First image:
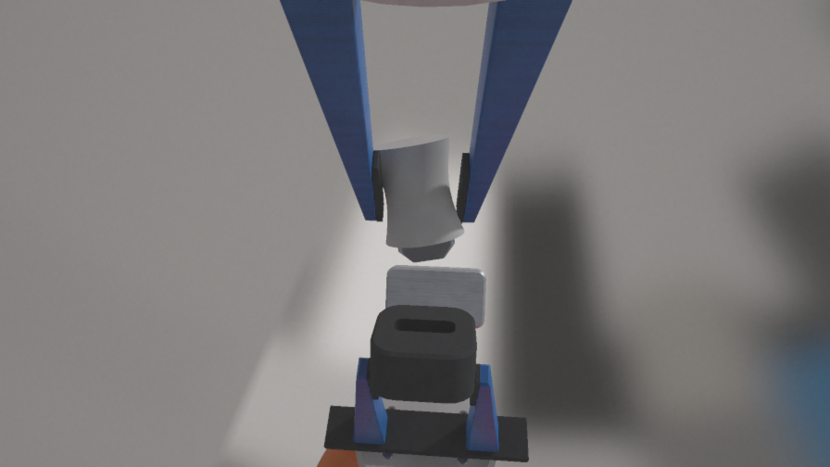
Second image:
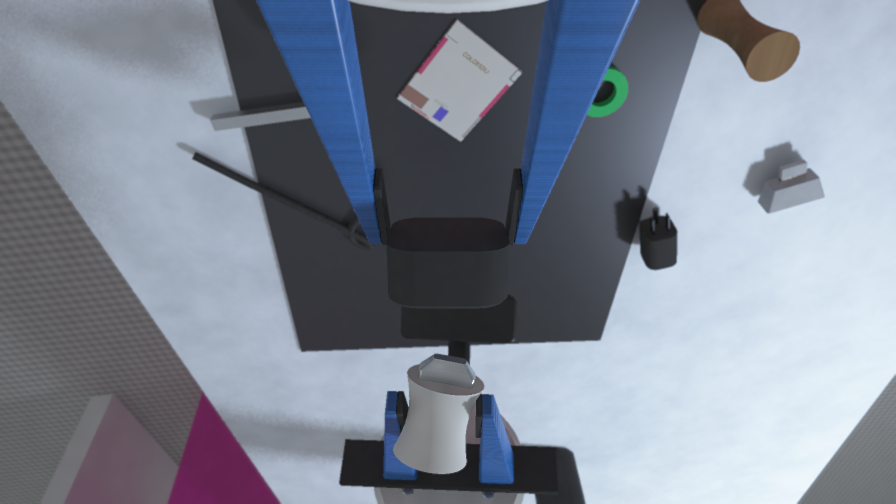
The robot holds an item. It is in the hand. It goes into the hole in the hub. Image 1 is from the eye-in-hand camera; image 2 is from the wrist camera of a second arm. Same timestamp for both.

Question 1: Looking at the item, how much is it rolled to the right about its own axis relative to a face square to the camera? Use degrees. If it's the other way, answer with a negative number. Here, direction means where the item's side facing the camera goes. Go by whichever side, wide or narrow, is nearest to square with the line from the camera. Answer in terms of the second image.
3
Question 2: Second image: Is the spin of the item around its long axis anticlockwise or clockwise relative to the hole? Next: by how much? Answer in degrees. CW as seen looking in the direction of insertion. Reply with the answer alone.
3° anticlockwise
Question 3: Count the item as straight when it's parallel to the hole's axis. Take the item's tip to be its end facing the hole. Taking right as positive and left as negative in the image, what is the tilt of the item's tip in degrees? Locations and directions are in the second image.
10°
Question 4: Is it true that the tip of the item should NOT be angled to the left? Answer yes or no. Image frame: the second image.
no
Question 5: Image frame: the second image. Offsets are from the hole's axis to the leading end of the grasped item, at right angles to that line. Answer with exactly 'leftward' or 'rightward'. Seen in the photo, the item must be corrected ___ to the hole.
leftward
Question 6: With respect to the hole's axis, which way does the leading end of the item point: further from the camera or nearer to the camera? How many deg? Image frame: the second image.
0°
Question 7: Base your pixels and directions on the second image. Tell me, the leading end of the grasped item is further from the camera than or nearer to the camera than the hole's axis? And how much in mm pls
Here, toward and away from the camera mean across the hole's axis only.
0.7 mm further
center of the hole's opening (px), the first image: (424, 325)
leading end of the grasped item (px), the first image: (428, 258)
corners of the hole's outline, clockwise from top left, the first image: (395, 318), (455, 321), (455, 333), (392, 330)
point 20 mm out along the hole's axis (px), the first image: (426, 267)
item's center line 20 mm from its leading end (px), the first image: (418, 195)
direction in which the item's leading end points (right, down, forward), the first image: [0.16, 0.94, 0.31]
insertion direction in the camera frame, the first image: [-0.02, 0.95, 0.32]
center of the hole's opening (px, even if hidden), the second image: (448, 287)
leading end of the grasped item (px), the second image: (450, 358)
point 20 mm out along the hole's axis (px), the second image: (448, 350)
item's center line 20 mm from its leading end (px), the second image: (438, 414)
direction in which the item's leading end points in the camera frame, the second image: [0.18, -0.93, -0.33]
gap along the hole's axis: 23.3 mm
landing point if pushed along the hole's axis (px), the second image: (450, 286)
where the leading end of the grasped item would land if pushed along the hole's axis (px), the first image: (426, 326)
